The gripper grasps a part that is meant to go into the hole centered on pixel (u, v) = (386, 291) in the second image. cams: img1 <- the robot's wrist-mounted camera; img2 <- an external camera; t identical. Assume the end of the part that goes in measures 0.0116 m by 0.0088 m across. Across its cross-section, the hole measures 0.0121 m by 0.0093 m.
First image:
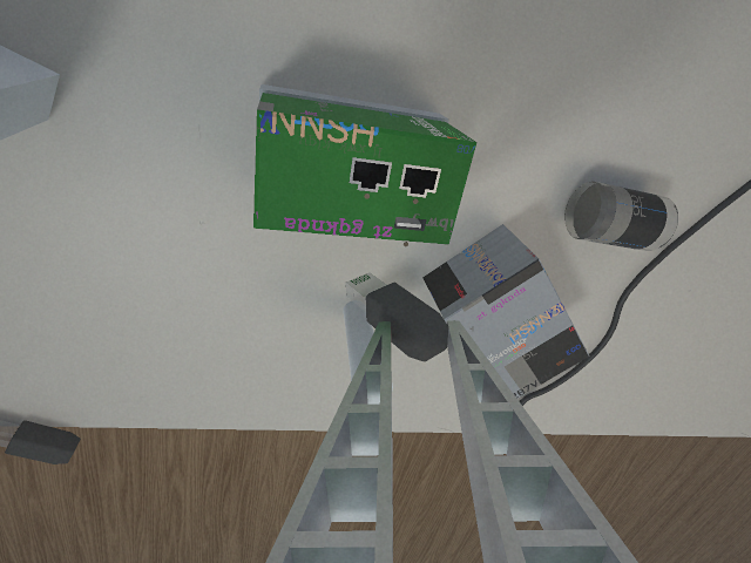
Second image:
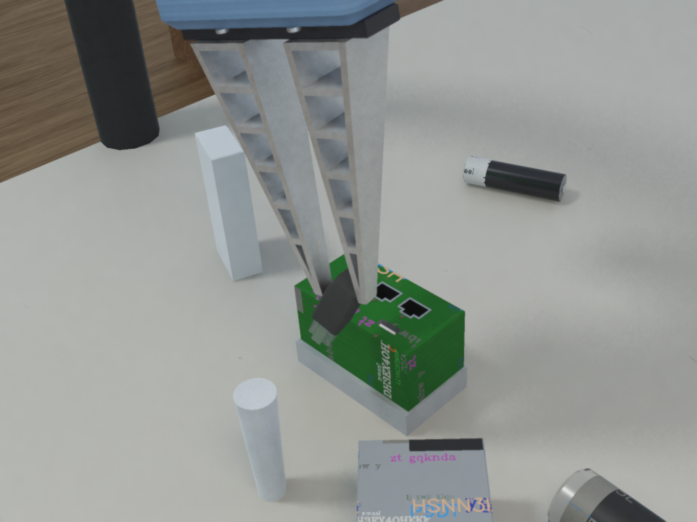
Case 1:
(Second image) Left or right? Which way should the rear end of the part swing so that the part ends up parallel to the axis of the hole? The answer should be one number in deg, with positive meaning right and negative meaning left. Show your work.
Tip at (322, 334)
30 mm back along its center line: (341, 301)
If it were straight, that would be at (316, 283)
The difference has a component of 23.5 px right
At about 2.3 px/mm, that's 23.5 / 2.3 = 10.2 mm
Its rear end leans asin(10.2 / 30) = 20° that way, so its tip points left
Final answer: -20
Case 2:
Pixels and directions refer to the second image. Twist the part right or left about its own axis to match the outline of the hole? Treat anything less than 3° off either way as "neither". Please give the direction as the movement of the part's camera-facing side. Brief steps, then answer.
Across its tip, its midline runs from (312, 326) to (331, 342)
Matched to the hole, that would run from (314, 325) to (330, 343)
So it's rolled about 11° right
Final answer: left
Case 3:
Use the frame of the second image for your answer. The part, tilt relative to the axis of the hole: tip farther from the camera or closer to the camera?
farther
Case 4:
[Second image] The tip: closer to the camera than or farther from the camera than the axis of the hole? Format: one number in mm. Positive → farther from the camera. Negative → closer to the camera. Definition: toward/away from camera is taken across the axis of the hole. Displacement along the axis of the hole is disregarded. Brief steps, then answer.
The second image: tip at (322, 334), hole at (386, 291)
The first image: tip at (357, 283), hole at (370, 172)
Let g be the gap along the axis, d the offset away from the second image's camera, and s the offset to the right in the second image
s ≈ -31.8 mm
In the second image it looks -18.2 mm out along the axis: 0.77 g + 0.63 d + 0.03 s = -18.2
In the first image it looks 35.2 mm out along the axis: 0.33 g - 0.93 d - 0.19 s = 35.2
Solving: g = 2.5 mm, d = -30.5 mm
Final answer: -30.5
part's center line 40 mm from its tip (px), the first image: (425, 336)
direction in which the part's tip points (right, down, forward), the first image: [-0.61, -0.44, 0.66]
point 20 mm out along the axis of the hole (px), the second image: (384, 259)
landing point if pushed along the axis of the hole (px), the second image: (322, 339)
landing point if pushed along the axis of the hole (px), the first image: (356, 280)
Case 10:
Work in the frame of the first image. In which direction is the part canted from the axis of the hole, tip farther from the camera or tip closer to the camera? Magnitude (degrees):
closer, 10°
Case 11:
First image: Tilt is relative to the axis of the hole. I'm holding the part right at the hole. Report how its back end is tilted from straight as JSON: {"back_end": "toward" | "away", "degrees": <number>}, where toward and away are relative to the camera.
{"back_end": "away", "degrees": 10}
